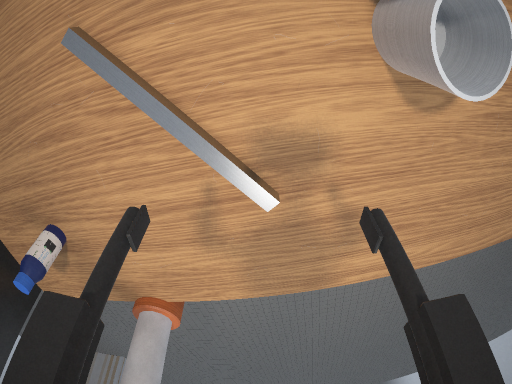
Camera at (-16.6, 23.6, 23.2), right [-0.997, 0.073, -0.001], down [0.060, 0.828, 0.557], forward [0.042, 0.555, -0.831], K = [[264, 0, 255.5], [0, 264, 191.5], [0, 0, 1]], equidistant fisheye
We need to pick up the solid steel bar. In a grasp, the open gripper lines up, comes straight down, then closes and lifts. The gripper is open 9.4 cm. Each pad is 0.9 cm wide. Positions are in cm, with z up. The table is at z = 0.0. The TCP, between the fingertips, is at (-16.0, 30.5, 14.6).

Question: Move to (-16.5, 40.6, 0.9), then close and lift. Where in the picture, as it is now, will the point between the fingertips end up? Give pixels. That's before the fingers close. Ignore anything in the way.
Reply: (266, 207)

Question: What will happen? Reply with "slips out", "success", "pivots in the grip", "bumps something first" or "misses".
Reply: slips out

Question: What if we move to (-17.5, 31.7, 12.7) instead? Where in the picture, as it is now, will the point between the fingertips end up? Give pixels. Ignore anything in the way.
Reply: (286, 208)

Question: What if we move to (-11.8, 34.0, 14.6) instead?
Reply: (180, 270)
